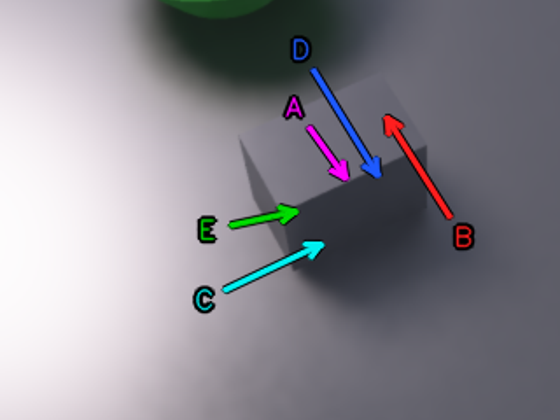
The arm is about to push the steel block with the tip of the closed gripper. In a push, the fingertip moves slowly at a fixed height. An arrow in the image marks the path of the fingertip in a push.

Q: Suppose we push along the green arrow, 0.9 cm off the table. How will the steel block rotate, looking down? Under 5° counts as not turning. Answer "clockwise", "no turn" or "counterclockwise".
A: no turn
